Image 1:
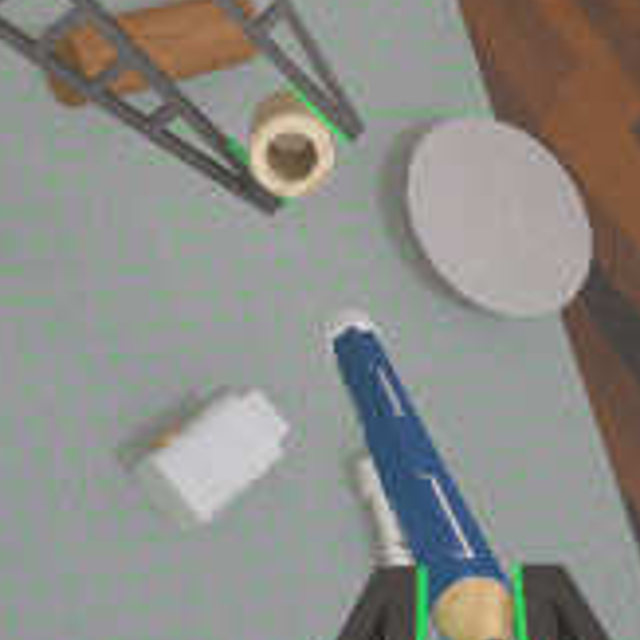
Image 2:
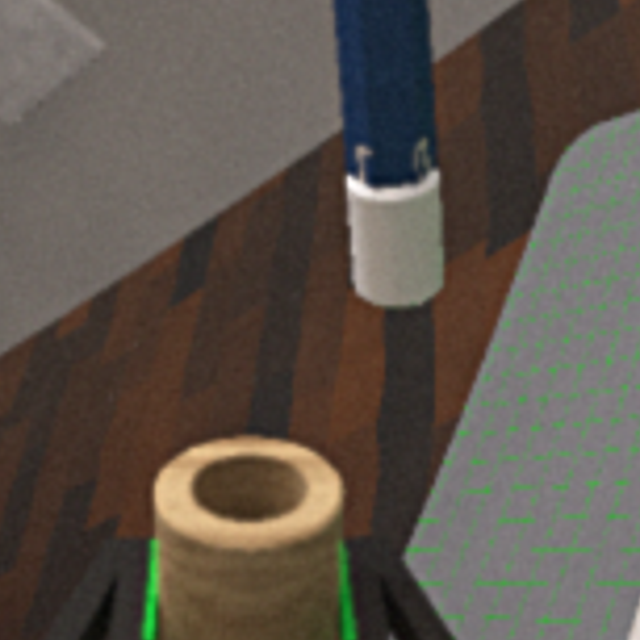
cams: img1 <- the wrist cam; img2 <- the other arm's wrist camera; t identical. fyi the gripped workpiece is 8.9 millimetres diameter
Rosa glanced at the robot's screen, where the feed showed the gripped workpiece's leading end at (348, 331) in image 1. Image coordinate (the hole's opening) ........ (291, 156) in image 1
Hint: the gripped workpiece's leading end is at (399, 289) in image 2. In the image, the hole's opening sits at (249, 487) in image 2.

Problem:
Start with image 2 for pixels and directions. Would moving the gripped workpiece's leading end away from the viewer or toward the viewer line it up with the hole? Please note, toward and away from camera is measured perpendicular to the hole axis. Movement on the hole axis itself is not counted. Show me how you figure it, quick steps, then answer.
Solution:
Leading end at (399, 289), hole at (249, 487)
Gap along the axis ≈ 1.2 mm
Pushed straight in, it lands at (399, 300)
Its miss has a component of 188.9 px away from the viewer
Scale that way ≈ 5.91 px/mm
Offset = 188.9 / 5.91 = 32.0 mm
=> toward
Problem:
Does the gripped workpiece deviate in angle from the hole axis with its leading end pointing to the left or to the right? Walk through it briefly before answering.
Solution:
Leading end at (399, 289)
20 mm back along its center line: (388, 113)
If it were straight, that would be at (407, 108)
The difference has a component of 18.9 px to the left
At about 10.56 px/mm, that's 18.9 / 10.56 = 1.8 mm
Its tail end leans asin(1.8 / 20) = 5° that way, so its leading end points to the right
=> right
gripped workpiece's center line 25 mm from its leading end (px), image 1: (362, 363)
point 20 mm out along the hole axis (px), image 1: (292, 178)
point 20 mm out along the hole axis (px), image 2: (250, 279)
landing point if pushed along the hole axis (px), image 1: (348, 329)
